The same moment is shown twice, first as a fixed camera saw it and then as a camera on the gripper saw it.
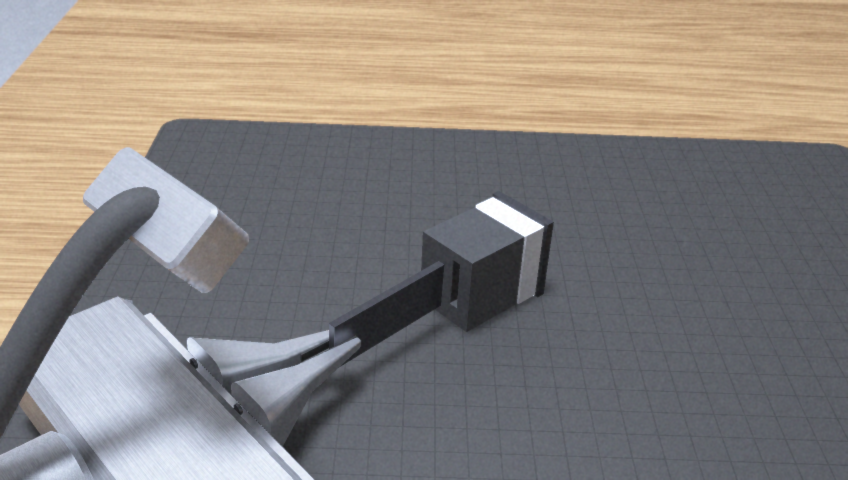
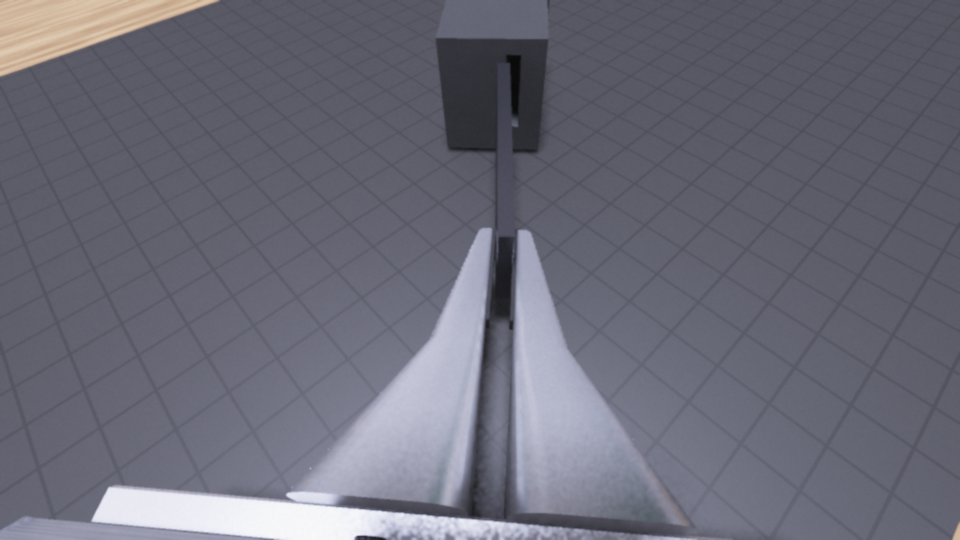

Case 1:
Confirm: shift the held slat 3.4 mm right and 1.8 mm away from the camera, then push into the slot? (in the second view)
Not yet. Swing the held slat's back end 3° left, pivoting on its tip. Then make that move, and guide it straight in.
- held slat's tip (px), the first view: (440, 283)
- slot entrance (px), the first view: (454, 284)
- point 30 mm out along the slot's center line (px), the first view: (409, 307)
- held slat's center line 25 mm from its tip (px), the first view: (404, 304)
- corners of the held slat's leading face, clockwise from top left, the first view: (438, 260), (444, 264), (441, 305), (435, 301)
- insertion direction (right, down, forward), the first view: [0.74, -0.35, 0.57]
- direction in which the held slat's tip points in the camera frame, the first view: [0.70, -0.38, 0.60]
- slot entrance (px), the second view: (512, 93)
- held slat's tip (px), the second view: (502, 99)
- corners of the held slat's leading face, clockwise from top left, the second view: (497, 62), (509, 62), (506, 131), (495, 131)
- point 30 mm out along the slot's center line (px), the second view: (509, 148)
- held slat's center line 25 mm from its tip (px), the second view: (502, 148)
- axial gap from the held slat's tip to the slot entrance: 7.2 mm
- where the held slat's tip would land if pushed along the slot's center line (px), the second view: (503, 87)
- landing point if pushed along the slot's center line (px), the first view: (450, 278)
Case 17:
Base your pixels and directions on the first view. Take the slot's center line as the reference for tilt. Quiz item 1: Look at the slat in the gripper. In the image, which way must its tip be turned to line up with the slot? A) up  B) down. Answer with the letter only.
B
